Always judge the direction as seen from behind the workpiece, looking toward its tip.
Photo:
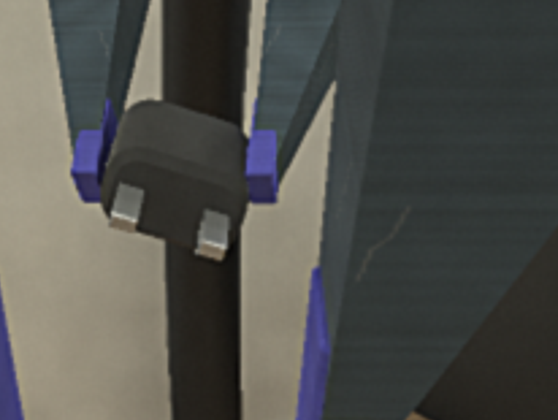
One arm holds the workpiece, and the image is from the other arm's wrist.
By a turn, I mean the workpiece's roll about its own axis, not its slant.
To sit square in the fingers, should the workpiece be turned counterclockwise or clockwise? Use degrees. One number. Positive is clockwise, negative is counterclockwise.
21.3
